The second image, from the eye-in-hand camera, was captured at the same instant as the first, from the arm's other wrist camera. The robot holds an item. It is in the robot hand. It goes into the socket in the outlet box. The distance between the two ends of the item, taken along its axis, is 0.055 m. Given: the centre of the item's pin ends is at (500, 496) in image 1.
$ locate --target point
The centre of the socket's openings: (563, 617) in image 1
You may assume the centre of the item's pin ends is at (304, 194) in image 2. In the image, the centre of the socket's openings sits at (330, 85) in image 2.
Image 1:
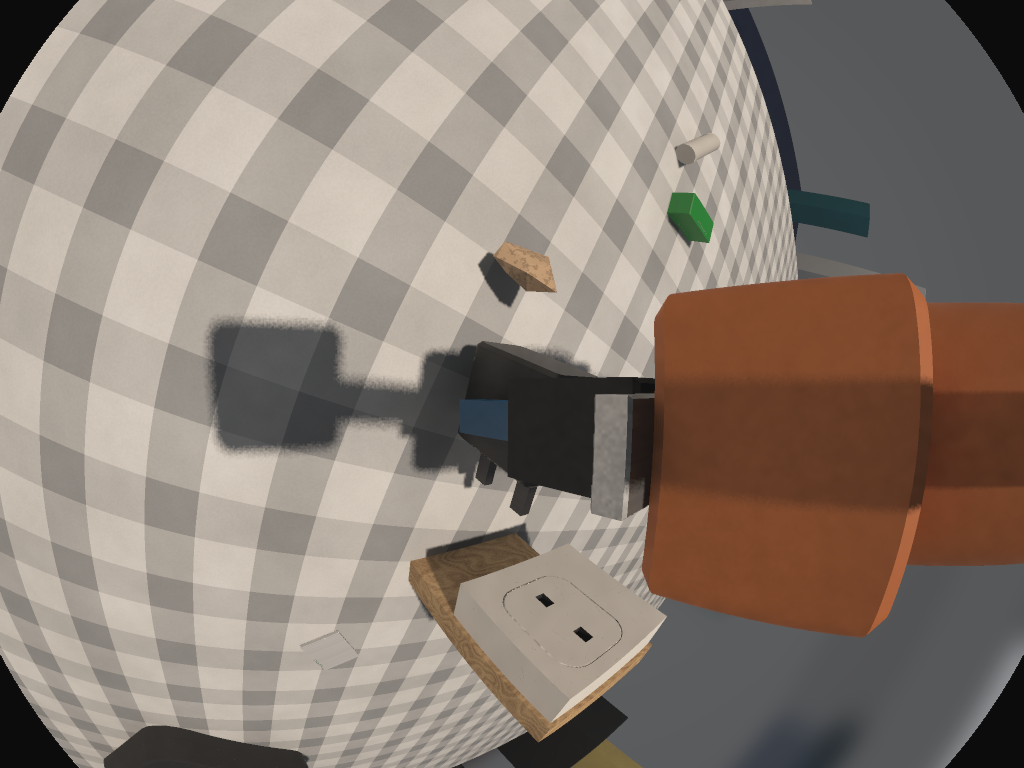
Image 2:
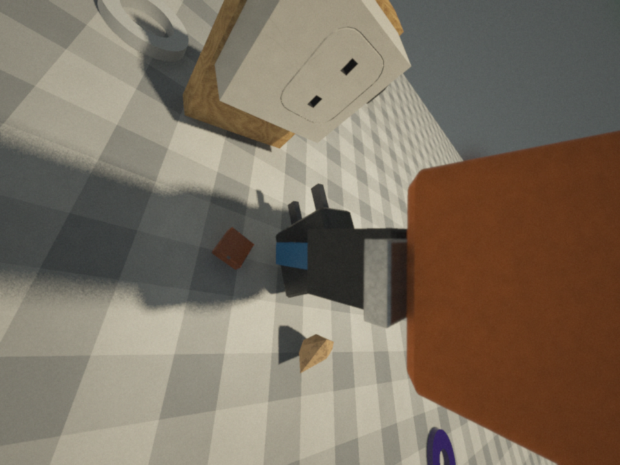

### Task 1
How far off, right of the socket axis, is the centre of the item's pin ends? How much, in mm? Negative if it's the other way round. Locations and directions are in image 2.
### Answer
-26.9

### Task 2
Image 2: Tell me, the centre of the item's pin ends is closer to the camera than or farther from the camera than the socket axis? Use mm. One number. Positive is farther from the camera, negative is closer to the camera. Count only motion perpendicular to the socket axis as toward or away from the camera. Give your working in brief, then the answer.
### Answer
Image 2: tip at (304, 194), socket at (330, 85)
Image 1: tip at (500, 496), socket at (563, 617)
Let g be the gap along the axis, d the offset away from image 2's camera, and s the offset to the right in image 2
s ≈ -26.9 mm
In image 2 it looks 45.5 mm out along the axis: 0.72 g + 0.69 d + 0.1 s = 45.5
In image 1 it looks 31.5 mm out along the axis: 0.7 g - 0.33 d - 0.63 s = 31.5
Solving: g = 36.0 mm, d = 32.3 mm
So: +32.3

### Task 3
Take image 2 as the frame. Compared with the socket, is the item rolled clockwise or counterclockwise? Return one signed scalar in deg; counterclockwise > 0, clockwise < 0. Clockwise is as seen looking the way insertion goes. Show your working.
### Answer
Across its tip, its midline runs from (289, 204) to (320, 183)
Matched to the socket, that would run from (289, 204) to (321, 183)
So it's rolled about 2° counterclockwise
So: +2

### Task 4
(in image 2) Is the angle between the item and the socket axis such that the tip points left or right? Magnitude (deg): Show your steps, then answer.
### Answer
Tip at (304, 194)
20 mm back along its center line: (311, 226)
If it were straight, that would be at (311, 227)
The difference has a component of 0.2 px right
At about 1.77 px/mm, that's 0.2 / 1.77 = 0.1 mm
Its rear end leans asin(0.1 / 20) = 0° that way
So: 0 degrees
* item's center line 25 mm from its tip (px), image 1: (516, 438)
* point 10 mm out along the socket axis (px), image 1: (571, 600)
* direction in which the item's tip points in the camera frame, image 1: [-0.24, 0.94, 0.22]
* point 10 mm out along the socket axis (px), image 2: (335, 102)
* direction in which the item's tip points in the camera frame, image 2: [-0.21, -0.94, 0.26]
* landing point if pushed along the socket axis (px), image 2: (292, 141)
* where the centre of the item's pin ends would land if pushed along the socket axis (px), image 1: (482, 563)
